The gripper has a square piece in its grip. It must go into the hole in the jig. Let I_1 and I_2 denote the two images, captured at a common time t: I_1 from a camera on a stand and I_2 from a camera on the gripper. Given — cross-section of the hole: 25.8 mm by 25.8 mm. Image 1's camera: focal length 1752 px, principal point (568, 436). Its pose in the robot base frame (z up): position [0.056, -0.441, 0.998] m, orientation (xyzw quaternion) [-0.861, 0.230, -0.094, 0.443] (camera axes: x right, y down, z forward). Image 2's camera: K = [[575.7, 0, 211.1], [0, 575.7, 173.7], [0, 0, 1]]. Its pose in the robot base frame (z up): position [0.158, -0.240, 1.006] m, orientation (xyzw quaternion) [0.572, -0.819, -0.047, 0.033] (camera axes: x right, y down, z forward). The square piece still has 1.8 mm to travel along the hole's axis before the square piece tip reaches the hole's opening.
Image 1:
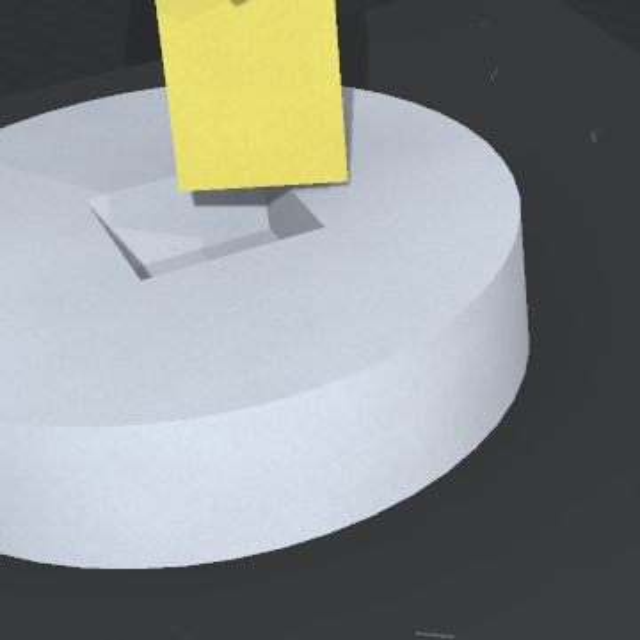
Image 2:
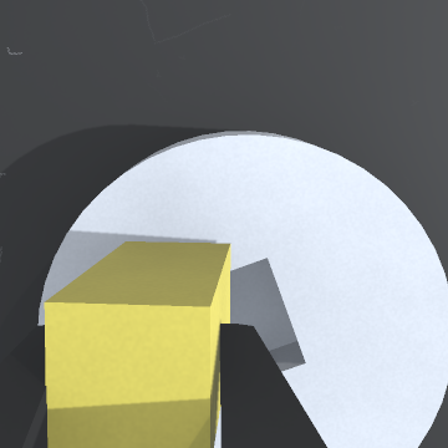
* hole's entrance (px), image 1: (202, 213)
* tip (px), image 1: (264, 155)
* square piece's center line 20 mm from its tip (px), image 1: (250, 19)
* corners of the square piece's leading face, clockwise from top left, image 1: (186, 132), (341, 123), (347, 181), (179, 191)
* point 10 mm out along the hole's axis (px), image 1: (190, 148)
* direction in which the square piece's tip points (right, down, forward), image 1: [0.00, 0.86, 0.51]
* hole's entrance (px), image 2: (232, 330)
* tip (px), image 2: (177, 294)
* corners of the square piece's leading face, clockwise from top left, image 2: (125, 241), (230, 243), (230, 347), (126, 344)
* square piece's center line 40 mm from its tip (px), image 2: (137, 367)
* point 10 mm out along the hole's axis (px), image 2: (233, 348)
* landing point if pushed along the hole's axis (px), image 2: (178, 291)
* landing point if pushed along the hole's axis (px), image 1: (266, 167)
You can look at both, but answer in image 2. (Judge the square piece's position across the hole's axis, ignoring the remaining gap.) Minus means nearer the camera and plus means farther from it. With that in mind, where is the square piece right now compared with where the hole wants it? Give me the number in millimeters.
-8.5 mm
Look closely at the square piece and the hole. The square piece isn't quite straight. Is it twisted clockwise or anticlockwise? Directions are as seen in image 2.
clockwise
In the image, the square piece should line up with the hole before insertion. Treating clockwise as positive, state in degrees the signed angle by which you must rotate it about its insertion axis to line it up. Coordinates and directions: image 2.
-20°
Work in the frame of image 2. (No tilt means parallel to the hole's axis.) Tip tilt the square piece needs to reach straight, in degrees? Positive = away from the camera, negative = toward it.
-3°
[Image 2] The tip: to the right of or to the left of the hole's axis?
left
